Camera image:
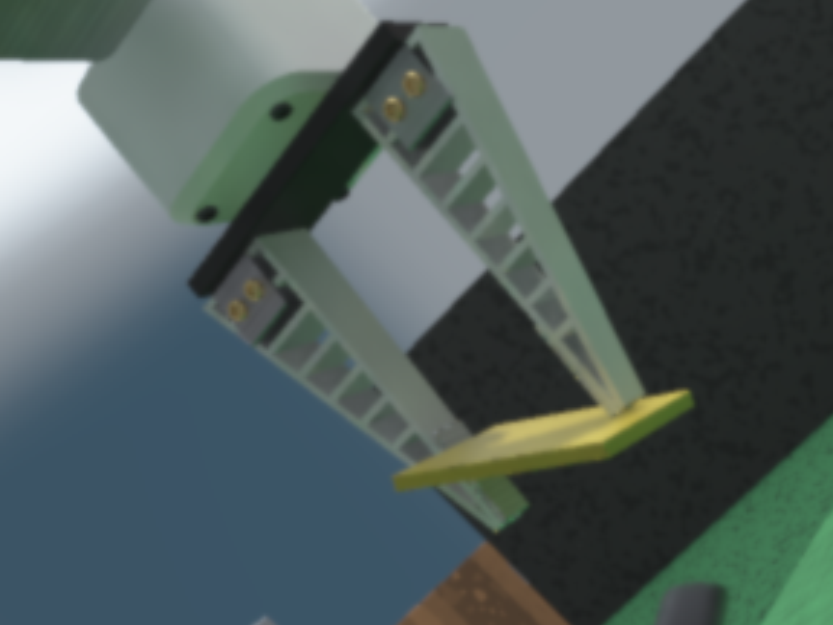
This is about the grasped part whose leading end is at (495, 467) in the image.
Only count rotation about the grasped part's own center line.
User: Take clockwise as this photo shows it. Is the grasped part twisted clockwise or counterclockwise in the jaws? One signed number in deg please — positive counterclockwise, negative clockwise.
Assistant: -28.8
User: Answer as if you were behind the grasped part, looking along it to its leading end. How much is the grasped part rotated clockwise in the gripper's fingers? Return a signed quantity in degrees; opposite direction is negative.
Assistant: -28.8
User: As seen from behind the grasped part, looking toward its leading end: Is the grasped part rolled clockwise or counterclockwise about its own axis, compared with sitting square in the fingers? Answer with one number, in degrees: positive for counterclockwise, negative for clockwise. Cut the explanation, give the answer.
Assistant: 28.8
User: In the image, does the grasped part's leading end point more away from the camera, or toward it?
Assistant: Toward
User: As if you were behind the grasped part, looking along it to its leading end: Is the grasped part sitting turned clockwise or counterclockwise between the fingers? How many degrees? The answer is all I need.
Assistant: Counterclockwise, 28.8 deg
